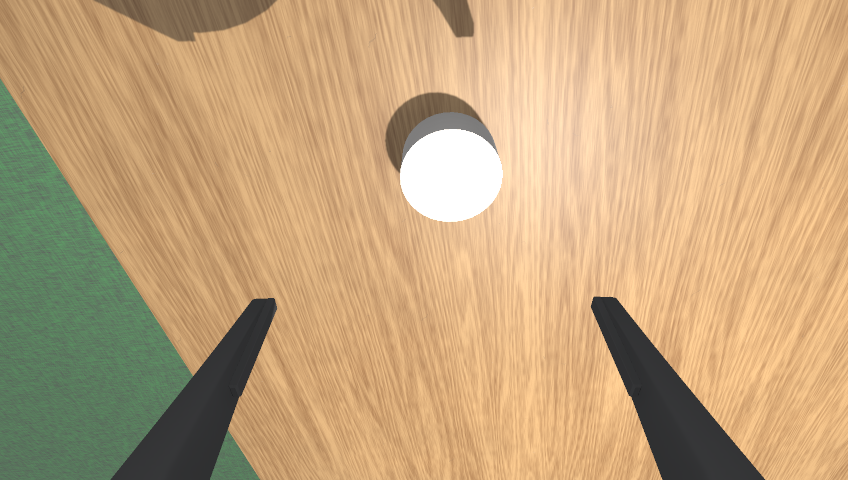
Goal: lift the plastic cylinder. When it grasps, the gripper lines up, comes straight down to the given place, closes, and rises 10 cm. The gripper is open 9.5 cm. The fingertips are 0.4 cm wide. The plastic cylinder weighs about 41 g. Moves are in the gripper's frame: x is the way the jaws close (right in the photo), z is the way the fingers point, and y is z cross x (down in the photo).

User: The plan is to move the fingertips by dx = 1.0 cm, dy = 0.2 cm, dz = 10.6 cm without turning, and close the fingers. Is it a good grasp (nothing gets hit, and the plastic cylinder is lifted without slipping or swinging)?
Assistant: Yes.

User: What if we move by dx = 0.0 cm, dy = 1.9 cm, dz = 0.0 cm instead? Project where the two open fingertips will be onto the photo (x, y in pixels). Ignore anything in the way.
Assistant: [289, 346] and [581, 345]

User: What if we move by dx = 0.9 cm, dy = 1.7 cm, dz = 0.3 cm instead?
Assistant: [315, 335] and [606, 334]

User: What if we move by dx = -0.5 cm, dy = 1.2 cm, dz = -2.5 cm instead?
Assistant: [241, 397] and [591, 397]

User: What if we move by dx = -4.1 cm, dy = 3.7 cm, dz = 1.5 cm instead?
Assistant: [200, 349] and [451, 348]

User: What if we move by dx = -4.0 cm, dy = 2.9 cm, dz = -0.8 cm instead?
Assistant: [167, 386] and [457, 386]

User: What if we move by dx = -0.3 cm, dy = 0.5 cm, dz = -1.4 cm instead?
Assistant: [256, 349] and [594, 349]

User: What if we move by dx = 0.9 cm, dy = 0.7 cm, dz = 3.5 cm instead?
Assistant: [331, 252] and [585, 250]

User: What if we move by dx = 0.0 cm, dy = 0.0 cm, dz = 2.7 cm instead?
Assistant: [298, 250] and [568, 249]
